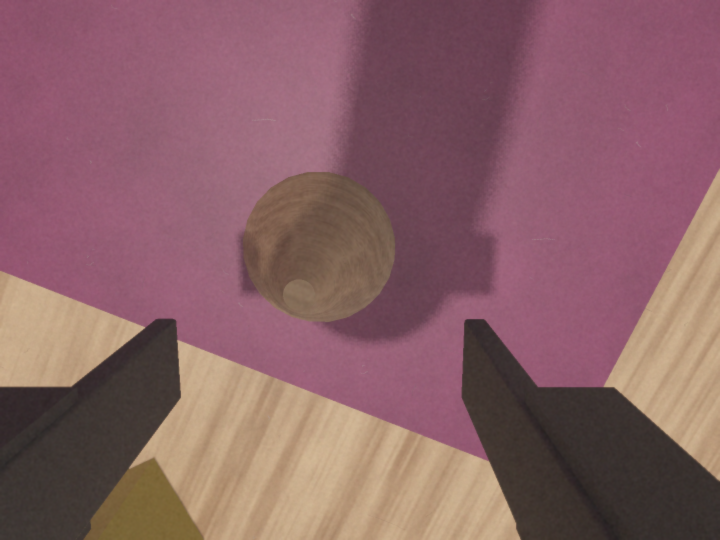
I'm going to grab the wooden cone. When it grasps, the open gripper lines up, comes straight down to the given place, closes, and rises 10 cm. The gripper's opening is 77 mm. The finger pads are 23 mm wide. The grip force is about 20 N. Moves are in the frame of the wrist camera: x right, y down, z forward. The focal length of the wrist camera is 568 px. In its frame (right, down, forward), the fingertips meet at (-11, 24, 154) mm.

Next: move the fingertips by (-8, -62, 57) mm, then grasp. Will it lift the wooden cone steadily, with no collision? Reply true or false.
false

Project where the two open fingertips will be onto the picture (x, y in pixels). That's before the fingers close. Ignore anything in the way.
(207, 168) and (414, 168)
